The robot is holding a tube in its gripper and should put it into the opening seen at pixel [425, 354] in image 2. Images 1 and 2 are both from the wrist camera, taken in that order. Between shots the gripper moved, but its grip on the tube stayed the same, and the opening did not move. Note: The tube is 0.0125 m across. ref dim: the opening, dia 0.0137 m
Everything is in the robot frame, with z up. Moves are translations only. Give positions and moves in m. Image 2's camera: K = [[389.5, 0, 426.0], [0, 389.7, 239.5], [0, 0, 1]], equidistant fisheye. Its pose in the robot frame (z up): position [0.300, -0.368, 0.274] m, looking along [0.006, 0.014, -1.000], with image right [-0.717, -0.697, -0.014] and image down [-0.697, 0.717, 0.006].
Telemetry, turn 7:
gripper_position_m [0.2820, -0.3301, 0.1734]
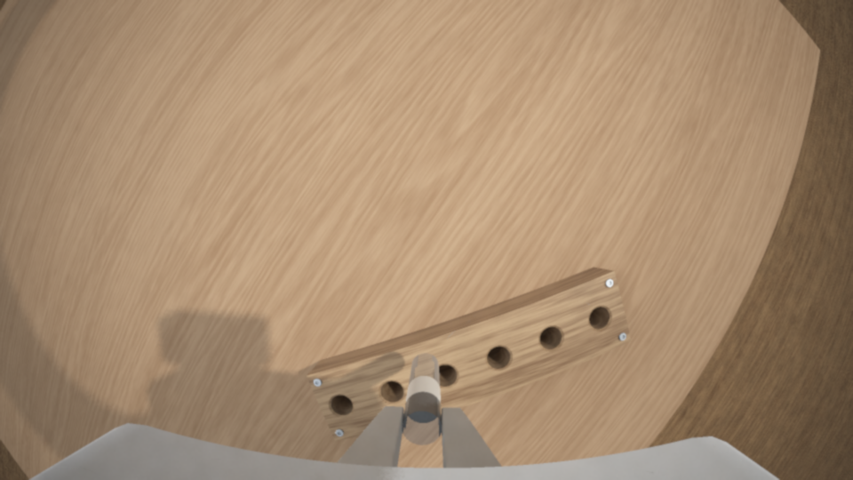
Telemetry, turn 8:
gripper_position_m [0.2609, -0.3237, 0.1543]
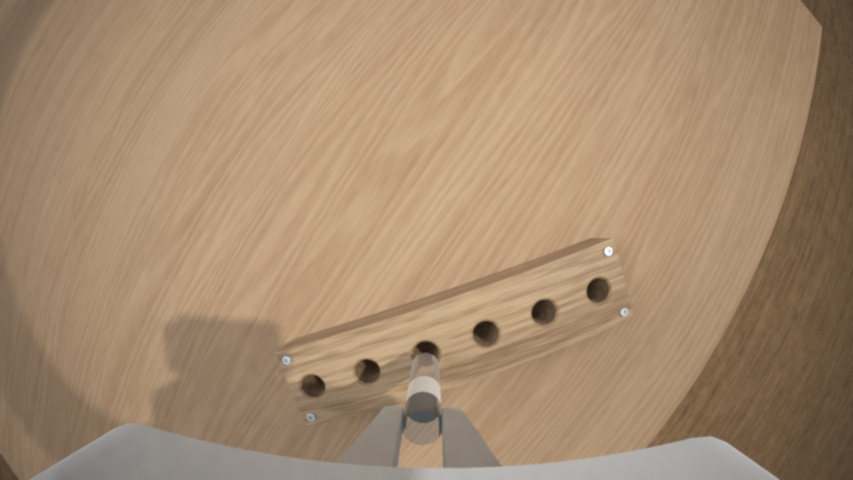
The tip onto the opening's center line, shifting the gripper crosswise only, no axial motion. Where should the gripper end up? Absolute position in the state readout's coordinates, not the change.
[0.2608, -0.3236, 0.1543]
